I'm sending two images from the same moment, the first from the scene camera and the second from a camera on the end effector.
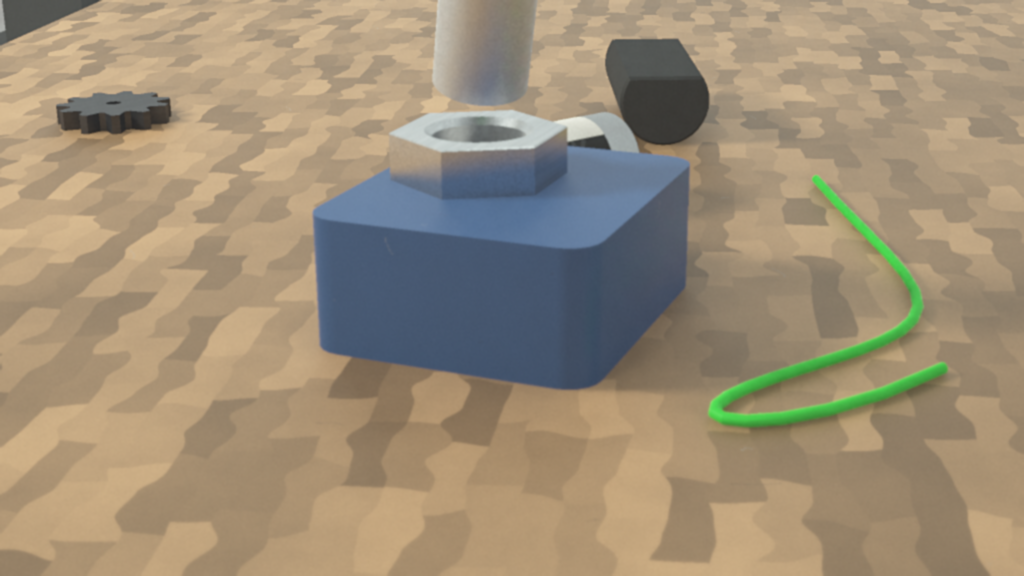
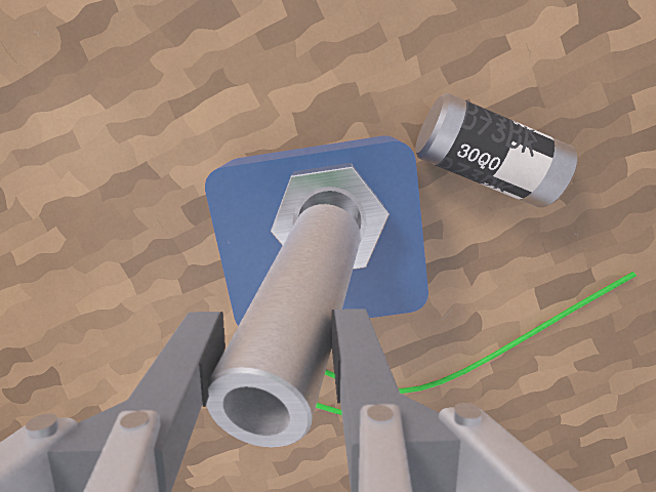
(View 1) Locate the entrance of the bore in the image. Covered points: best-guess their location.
(478, 129)

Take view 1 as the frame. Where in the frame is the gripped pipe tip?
(480, 82)

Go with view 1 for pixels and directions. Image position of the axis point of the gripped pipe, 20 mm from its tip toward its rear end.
(486, 15)

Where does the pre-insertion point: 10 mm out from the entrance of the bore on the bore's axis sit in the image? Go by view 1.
(478, 93)

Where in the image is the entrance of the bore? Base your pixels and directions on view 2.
(329, 223)

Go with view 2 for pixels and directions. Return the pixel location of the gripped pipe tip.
(327, 234)

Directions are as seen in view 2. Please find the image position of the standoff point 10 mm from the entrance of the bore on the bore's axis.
(329, 229)

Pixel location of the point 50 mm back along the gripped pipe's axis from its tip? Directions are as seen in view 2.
(294, 315)

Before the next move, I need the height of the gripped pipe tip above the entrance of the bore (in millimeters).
13.3 mm

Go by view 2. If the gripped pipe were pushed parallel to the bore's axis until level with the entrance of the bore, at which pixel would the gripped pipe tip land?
(327, 226)

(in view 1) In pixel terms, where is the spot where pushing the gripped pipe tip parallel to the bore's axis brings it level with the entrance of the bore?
(480, 130)

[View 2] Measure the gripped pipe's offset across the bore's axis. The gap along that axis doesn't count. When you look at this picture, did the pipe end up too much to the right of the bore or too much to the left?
left

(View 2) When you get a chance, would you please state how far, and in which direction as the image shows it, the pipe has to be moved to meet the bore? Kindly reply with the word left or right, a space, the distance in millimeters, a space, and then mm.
right 0.9 mm

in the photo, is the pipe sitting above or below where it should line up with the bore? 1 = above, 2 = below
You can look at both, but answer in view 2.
2

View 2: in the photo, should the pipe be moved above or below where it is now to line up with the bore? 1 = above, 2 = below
1

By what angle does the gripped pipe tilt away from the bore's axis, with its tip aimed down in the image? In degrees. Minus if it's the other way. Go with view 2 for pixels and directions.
-13

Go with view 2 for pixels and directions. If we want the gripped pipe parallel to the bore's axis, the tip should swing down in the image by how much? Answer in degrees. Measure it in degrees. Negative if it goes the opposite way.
13
